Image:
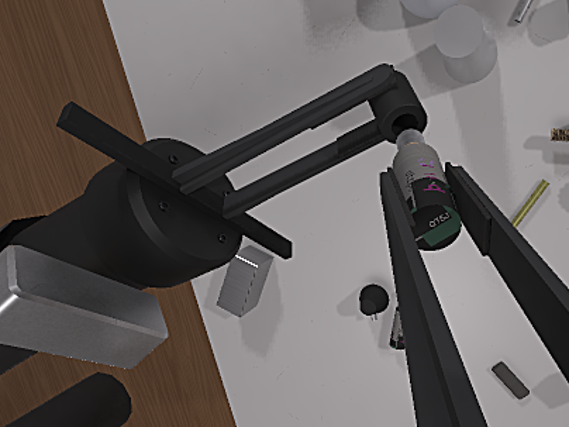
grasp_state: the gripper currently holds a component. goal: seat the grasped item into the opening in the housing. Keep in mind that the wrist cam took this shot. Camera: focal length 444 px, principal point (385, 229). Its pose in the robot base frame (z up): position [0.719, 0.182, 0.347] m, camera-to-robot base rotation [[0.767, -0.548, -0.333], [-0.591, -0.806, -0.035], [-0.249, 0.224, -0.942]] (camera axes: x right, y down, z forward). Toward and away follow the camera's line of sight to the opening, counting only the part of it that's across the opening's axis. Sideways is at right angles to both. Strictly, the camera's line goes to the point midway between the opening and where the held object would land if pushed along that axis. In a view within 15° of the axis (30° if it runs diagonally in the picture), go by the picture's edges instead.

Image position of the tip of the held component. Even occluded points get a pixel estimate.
(410, 141)

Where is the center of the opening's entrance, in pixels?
(404, 125)

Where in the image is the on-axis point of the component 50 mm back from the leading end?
(430, 221)

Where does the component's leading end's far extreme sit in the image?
(414, 152)

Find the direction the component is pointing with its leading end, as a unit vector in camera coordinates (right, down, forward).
[-0.07, -0.61, 0.79]

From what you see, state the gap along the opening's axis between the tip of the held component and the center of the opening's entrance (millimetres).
8.4 mm

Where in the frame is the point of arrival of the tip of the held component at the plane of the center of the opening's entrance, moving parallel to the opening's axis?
(403, 127)

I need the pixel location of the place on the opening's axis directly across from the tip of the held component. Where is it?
(411, 139)

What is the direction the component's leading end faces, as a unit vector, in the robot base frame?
[0.01, 0.50, -0.86]

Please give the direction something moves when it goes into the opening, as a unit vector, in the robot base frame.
[0.00, 0.74, -0.67]

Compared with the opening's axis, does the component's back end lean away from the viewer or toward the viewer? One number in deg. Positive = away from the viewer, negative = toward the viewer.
-16.5

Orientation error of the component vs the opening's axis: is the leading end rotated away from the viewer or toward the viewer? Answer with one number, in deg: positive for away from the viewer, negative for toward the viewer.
16.5

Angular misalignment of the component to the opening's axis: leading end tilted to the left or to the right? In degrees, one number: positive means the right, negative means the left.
5.0

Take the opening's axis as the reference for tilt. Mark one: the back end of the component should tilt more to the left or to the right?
right

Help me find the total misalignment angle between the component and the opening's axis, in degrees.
17.3°
